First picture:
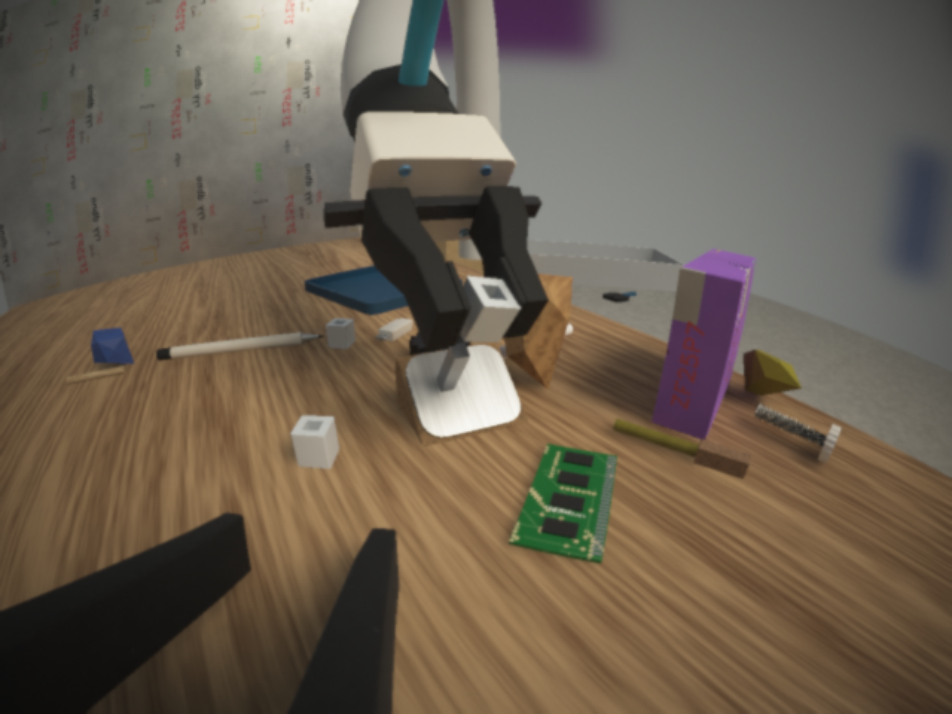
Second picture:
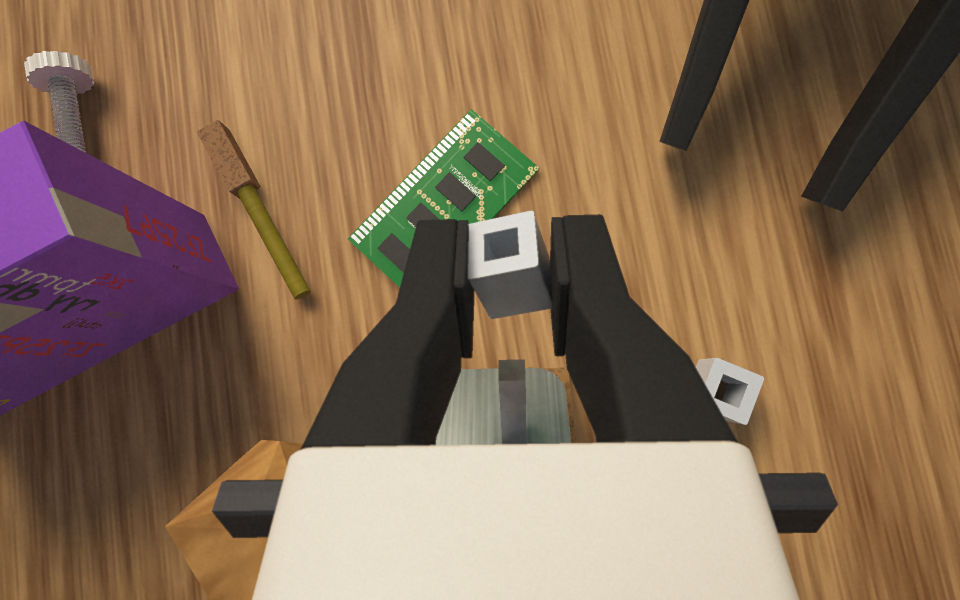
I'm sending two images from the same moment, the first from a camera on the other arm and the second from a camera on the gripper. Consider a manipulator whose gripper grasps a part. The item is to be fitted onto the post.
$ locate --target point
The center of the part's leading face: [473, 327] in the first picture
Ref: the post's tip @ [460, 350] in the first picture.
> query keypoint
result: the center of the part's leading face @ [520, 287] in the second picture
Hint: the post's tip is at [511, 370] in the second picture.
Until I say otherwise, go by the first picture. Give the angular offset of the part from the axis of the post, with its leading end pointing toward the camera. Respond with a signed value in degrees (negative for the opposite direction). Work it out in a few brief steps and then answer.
If it were straight, the part would be seen about 38° from end-on
It's seen about 55° from end-on
Its tail end leans 55 - 38 = 17° away from the camera, so its leading end points toward the camera
Answer: 17

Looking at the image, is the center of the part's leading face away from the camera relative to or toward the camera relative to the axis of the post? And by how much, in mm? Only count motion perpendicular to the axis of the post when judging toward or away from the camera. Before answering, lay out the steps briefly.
The first picture: leading end at [473, 327], post at [460, 350]
The second picture: leading end at [520, 287], post at [511, 370]
Let g be the gap along the axis, d the offset away from the first picture's camera, and s the offset to the right in the first picture
s ≈ 1.1 mm
In the first picture it looks 9.6 mm out along the axis: 0.57 g + 0.82 d = 9.6
In the second picture it looks 19.0 mm out along the axis: 0.61 g - 0.61 d + 0.5 s = 19.0
Solving: g = 24.7 mm, d = -5.5 mm
Answer: Toward, 5.5 mm

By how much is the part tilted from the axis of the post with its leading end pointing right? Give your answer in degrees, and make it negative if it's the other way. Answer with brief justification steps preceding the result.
Leading end at [473, 327]
10 mm back along its center line: [485, 306]
If it were straight, that would be at [481, 310]
The difference has a component of 2.2 px right
At about 2.93 px/mm, that's 2.2 / 2.93 = 0.8 mm
Its tail end leans asin(0.8 / 10) = 5° that way, so its leading end points left
Answer: -5
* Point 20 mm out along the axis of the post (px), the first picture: [472, 322]
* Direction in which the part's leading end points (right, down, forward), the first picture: [-0.41, 0.67, 0.62]
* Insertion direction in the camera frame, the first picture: [-0.26, 0.51, 0.82]
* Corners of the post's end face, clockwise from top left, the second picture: [498, 359], [524, 359], [525, 380], [498, 381]
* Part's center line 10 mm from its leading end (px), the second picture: [509, 262]
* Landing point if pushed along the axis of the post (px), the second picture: [521, 355]
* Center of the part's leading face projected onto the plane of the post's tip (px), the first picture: [458, 361]

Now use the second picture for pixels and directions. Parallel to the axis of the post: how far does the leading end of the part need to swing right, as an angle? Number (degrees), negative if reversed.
-14

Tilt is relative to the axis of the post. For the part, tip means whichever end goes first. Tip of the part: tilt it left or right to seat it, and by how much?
Left by 14°
